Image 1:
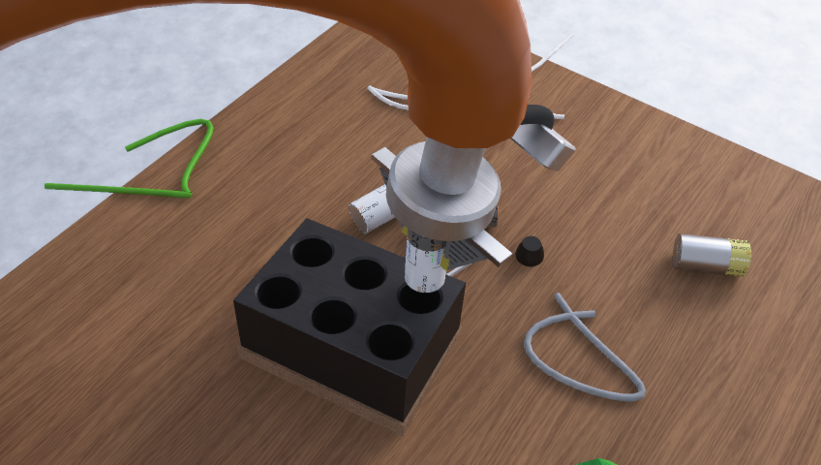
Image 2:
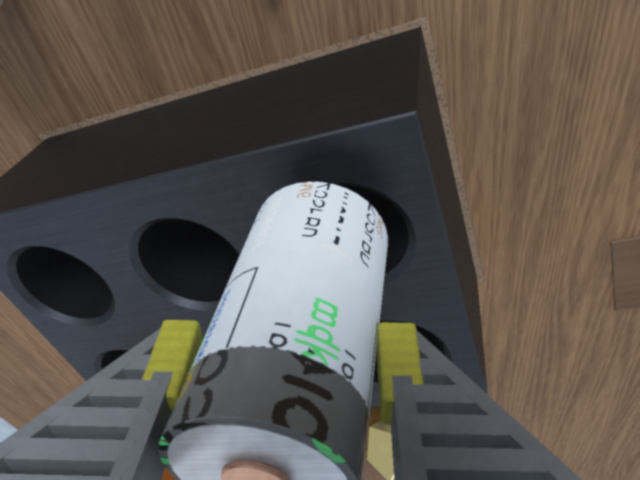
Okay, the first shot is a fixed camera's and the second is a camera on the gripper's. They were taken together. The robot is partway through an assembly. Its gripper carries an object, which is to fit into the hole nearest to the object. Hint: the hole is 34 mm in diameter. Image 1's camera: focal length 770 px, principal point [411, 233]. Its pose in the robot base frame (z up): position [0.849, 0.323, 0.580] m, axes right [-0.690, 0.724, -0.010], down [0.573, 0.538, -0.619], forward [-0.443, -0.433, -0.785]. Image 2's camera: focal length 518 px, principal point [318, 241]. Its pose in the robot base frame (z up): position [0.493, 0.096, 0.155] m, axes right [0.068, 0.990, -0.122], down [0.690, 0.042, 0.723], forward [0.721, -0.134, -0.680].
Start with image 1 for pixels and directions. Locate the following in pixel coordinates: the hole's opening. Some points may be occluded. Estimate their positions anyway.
[420, 295]
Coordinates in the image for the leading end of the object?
[424, 277]
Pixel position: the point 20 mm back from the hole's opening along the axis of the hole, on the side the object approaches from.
[421, 279]
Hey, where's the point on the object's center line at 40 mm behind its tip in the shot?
[427, 243]
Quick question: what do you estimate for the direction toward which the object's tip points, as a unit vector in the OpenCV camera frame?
[-0.05, 0.70, 0.71]
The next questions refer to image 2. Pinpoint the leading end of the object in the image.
[320, 237]
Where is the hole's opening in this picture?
[345, 241]
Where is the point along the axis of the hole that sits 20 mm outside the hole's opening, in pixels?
[335, 292]
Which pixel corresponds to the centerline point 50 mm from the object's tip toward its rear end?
[273, 416]
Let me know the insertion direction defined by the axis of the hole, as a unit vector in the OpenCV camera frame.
[0.17, -0.63, 0.76]
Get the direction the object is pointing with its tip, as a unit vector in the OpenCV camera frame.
[0.17, -0.63, 0.76]
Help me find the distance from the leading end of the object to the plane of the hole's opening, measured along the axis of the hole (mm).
11 mm
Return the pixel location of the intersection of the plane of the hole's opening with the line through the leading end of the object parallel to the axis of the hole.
[327, 211]
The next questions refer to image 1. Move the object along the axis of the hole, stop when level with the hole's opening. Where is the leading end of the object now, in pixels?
[424, 286]
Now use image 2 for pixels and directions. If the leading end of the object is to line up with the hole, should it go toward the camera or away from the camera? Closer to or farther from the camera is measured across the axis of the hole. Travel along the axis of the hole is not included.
away
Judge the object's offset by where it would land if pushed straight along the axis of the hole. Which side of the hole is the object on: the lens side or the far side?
the lens side
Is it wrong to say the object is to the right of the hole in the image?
Yes
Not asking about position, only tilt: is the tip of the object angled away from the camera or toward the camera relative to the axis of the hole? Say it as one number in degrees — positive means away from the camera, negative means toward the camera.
-0.3
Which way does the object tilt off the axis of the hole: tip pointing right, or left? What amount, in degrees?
left, 0.1°
